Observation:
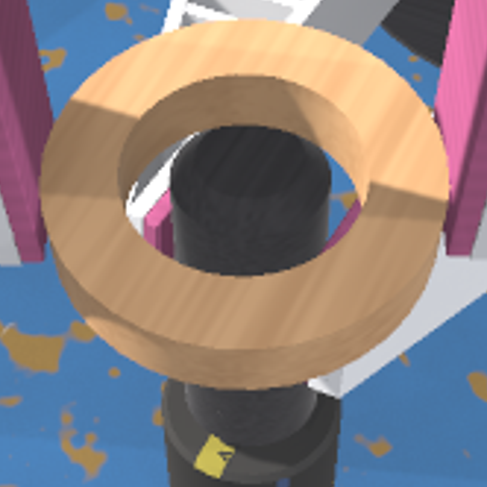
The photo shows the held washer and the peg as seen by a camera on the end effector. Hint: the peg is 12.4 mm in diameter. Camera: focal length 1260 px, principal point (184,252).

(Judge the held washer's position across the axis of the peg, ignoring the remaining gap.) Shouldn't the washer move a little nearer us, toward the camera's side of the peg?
No

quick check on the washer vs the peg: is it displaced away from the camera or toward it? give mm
toward the camera, 7.5 mm

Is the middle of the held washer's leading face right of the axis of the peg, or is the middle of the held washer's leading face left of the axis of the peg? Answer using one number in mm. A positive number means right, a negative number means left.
-0.5

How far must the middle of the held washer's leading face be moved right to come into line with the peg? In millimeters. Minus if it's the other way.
+0.5

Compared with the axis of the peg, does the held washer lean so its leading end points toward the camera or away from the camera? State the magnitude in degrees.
7° away

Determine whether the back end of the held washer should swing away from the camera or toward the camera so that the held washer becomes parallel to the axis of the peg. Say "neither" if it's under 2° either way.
Away

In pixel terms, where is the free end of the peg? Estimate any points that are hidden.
(250,157)

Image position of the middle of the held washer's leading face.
(243,218)

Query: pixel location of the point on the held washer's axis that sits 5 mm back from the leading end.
(242,175)

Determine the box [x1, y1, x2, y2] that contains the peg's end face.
[194, 118, 305, 198]

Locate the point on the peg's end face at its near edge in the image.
(250,198)

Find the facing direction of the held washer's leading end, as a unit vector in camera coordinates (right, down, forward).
[0.05, 0.54, 0.84]

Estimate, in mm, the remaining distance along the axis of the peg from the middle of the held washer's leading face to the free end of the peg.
1.6 mm

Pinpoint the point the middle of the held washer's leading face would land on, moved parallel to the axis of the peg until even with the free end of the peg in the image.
(243,233)

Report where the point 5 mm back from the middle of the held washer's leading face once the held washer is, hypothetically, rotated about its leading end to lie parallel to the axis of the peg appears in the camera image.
(242,169)
